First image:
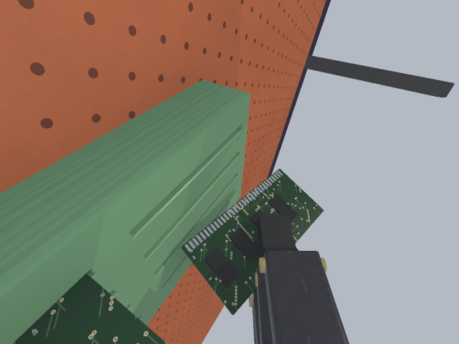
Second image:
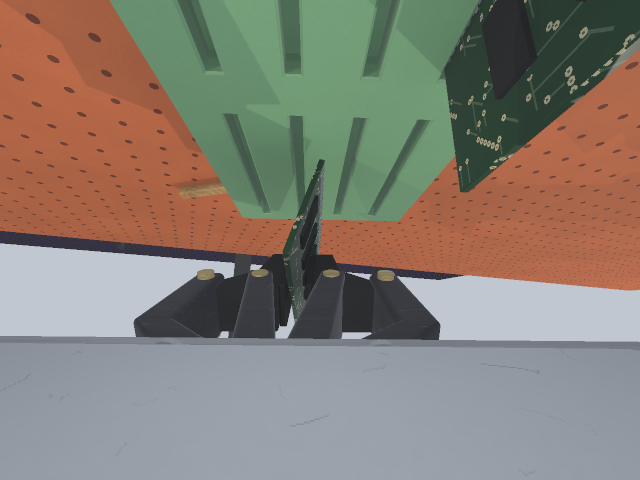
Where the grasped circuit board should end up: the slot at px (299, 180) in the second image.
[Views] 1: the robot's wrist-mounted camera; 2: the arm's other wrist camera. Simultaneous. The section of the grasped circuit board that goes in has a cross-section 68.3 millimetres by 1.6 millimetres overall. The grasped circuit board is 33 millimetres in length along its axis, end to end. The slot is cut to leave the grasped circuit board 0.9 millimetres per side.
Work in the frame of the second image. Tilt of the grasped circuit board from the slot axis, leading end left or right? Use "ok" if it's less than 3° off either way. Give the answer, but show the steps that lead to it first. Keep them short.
Leading end at (319,224)
30 mm back along its center line: (295,294)
If it were straight, that would be at (318,302)
The difference has a component of 23.7 px left
At about 2.85 px/mm, that's 23.7 / 2.85 = 8.3 mm
Its back end leans asin(8.3 / 30) = 16° that way, so its leading end points right
Final answer: Right

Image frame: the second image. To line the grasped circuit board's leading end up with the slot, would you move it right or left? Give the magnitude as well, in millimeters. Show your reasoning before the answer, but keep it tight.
Leading end at (319,224), slot at (299,180)
Gap along the axis ≈ 13.0 mm
Pushed straight in, it lands at (319,193)
Its miss has a component of 20.2 px right
Scale that way ≈ 2.61 px/mm
Offset = 20.2 / 2.61 = 7.7 mm
Final answer: Left, 7.7 mm

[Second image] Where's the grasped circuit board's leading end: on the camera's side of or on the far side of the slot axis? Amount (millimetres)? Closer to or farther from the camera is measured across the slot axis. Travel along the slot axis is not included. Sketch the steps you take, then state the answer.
The second image: leading end at (319,224), slot at (299,180)
The first image: leading end at (237,202), slot at (205,214)
Let g be the gap along the axis, d the offset away from the second image's camera, and s the offset to the right in the second image
s ≈ 7.8 mm
In the second image it looks 16.2 mm out along the axis: 0.89 g + 0.45 d - 0.02 s = 16.2
In the first image it looks -12.8 mm across the axis (down is positive): -0.89 d - 0.46 s = -12.8
Solving: g = 13.1 mm, d = 10.4 mm
Final answer: Far side, 10.4 mm

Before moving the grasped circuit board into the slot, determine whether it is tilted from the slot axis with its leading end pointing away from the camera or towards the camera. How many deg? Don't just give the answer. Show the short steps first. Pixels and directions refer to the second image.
If it were straight, the grasped circuit board would be seen about 71° from end-on
It's seen about 57° from end-on
Its back end leans 71 - 57 = 14° towards the camera, so its leading end points away from the camera
Final answer: Away, 14°

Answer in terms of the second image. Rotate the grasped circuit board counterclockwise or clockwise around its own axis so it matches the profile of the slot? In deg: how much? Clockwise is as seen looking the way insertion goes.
Clockwise, 3°

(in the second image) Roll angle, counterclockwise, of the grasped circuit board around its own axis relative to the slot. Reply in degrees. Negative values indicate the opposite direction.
3
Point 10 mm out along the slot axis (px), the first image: (221,223)
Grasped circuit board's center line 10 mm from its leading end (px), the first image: (251,217)
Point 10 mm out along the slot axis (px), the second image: (299,206)
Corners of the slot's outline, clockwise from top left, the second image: (288,116), (302,117), (305,214), (298,214)
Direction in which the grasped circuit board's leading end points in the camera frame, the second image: [0.28, -0.82, 0.50]
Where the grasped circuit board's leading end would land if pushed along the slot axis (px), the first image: (216,191)

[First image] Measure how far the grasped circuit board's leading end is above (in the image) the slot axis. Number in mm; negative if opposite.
12.9

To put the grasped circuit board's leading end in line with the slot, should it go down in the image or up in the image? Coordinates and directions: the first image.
Down
